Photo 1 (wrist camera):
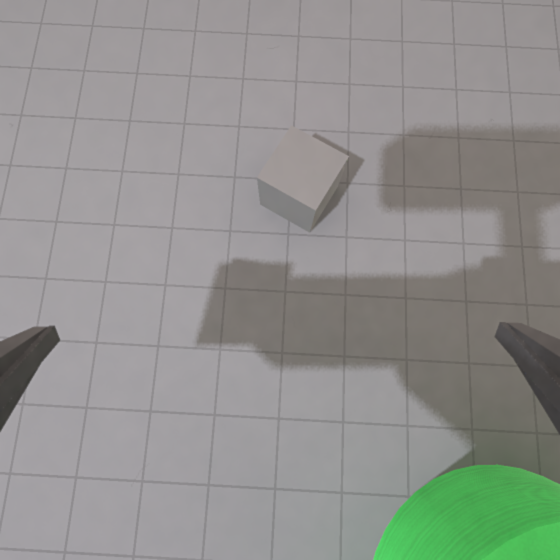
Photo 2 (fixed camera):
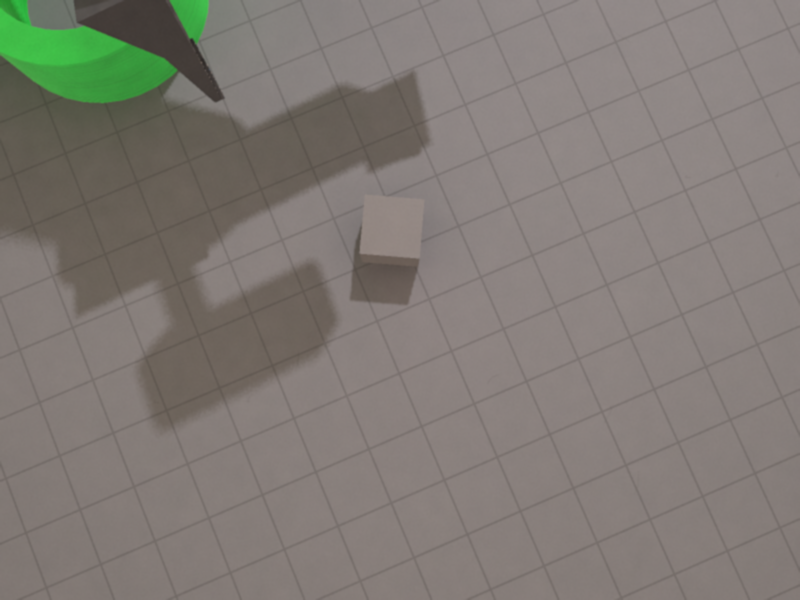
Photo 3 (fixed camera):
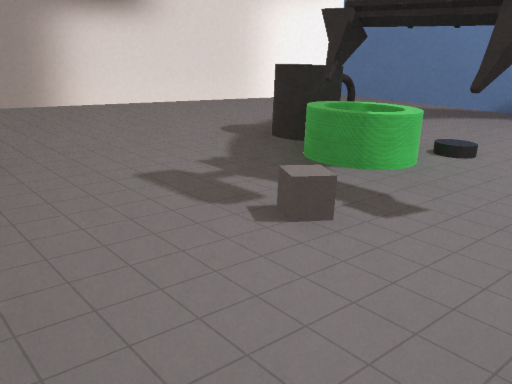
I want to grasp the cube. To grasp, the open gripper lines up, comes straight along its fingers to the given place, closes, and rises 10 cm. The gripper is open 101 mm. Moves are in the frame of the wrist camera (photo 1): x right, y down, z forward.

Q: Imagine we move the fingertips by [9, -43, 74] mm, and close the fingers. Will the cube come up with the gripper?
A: No.
